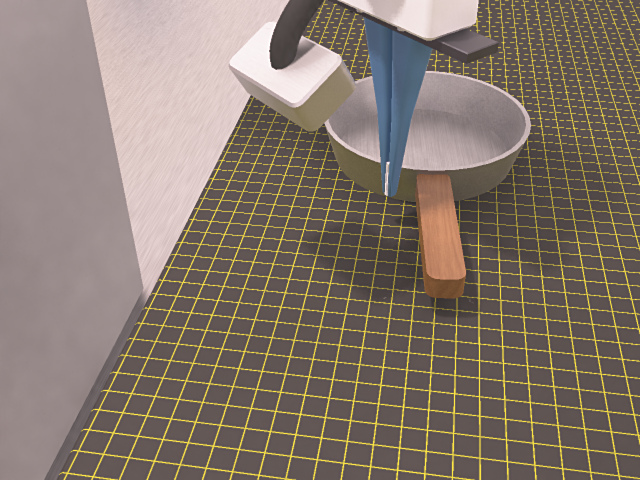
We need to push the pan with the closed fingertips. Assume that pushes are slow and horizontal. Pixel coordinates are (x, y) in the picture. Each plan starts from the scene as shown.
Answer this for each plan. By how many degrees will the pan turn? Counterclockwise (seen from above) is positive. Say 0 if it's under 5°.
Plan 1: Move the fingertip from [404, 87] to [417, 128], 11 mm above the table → 0
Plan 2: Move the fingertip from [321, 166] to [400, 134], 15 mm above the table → -12
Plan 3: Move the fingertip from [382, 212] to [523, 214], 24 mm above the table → 30
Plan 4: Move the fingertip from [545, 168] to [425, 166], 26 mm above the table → -29
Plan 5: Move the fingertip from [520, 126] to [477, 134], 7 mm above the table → 0
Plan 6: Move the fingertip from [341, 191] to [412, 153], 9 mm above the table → 0
